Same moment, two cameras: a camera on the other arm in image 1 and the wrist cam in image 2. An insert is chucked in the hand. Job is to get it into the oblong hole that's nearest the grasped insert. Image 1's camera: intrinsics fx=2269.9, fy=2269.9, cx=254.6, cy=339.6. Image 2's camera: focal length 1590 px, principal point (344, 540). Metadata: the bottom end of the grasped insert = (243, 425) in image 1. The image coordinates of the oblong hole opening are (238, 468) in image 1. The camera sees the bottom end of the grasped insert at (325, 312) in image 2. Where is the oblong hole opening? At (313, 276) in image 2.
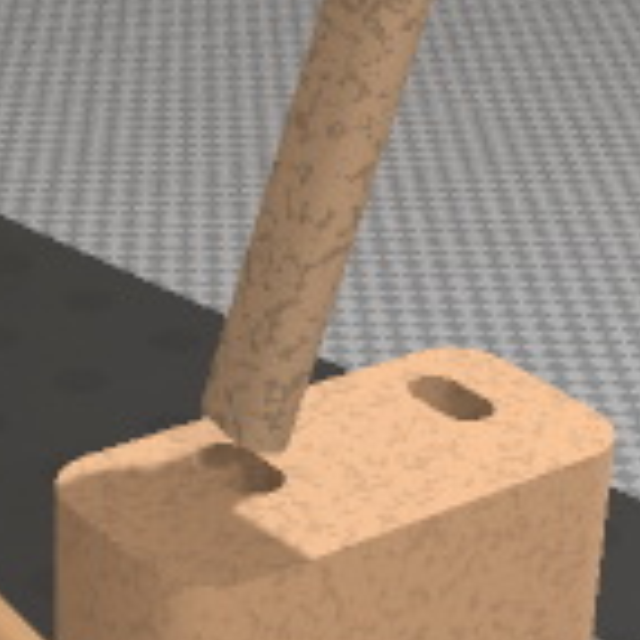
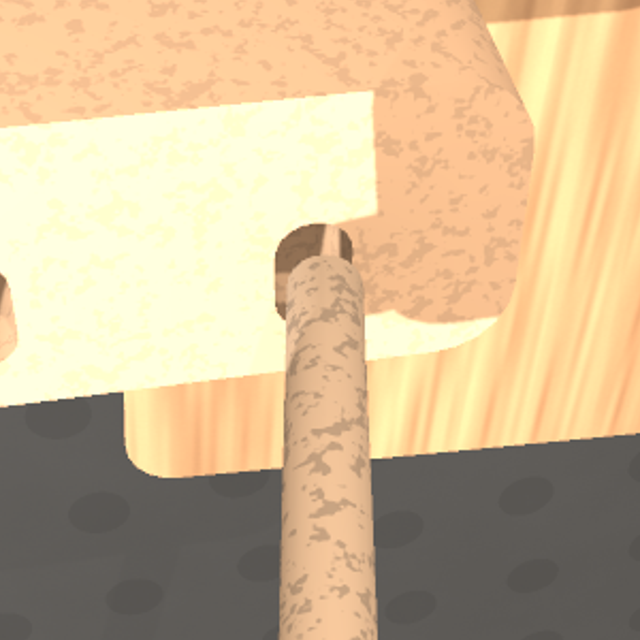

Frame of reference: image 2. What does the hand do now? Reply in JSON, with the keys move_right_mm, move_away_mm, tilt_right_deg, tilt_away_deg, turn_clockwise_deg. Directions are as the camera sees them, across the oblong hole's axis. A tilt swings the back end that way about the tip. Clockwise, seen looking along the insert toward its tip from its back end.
{"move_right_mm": -0.1, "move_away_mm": 0.8, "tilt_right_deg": 9, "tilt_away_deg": 10, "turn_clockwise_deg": 1}
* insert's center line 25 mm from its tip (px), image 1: (291, 271)
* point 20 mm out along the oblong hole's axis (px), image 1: (242, 344)
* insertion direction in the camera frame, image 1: [-0.03, 0.90, 0.44]
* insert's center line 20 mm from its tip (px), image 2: (326, 416)
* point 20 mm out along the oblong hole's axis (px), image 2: (347, 391)
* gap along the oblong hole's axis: 7.4 mm
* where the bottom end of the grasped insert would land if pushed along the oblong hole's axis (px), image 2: (313, 271)
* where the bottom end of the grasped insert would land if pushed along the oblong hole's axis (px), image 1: (242, 470)

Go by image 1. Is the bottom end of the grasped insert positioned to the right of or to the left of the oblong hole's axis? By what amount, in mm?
right, 0.5 mm
